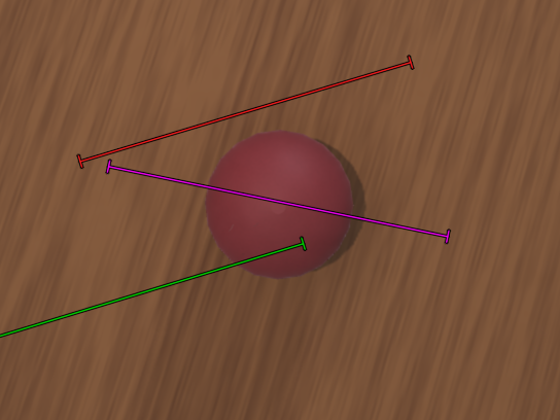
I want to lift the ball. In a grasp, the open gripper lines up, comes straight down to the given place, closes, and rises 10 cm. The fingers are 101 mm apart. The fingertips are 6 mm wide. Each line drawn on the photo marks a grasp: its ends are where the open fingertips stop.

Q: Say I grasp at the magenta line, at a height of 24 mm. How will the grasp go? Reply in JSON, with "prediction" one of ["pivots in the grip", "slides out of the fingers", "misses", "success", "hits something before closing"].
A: {"prediction": "success"}
